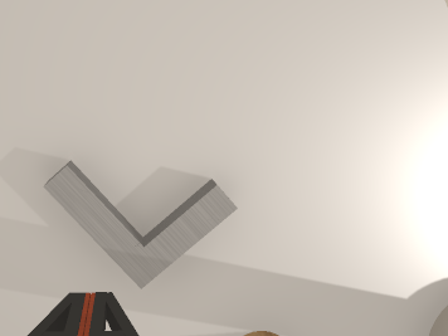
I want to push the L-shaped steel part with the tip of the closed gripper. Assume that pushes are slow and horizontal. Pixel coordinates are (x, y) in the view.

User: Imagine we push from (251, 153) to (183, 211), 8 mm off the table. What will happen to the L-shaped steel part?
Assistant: It slides, and turns clockwise by about 10° (seen from above).
